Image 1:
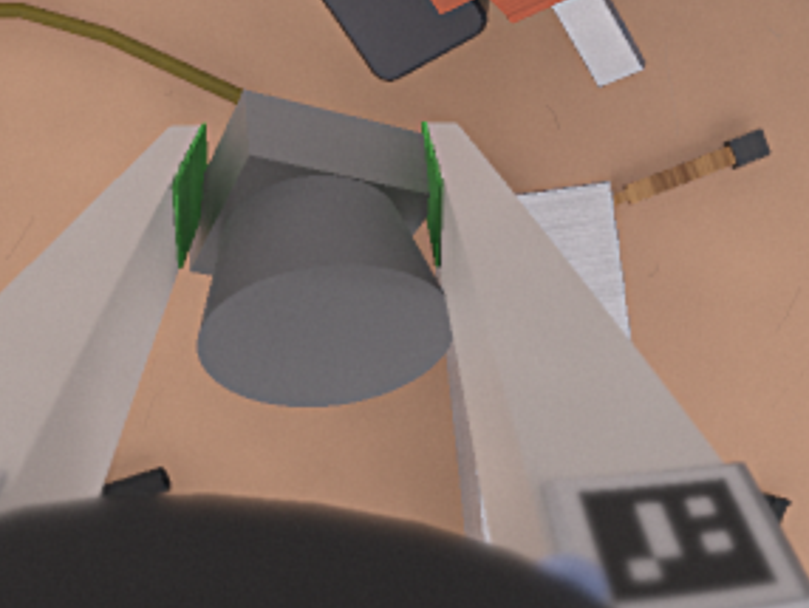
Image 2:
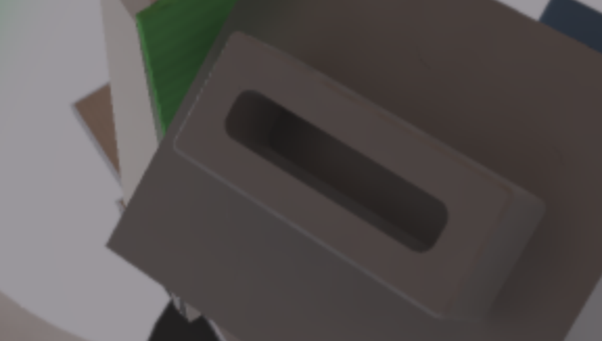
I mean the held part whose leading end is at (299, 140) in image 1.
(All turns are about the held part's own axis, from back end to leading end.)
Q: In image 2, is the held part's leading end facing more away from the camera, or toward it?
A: Toward
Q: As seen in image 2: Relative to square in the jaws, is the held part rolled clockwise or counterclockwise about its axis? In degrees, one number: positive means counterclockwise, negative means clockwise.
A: +25
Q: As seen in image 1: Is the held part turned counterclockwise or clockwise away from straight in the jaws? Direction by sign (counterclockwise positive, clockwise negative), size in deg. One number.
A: -25
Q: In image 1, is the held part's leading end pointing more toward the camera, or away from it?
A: Away
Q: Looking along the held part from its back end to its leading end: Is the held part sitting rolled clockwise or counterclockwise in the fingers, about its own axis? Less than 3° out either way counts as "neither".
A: Clockwise
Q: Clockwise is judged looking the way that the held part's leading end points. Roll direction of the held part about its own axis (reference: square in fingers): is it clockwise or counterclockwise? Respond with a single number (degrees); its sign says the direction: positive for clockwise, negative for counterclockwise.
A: +25
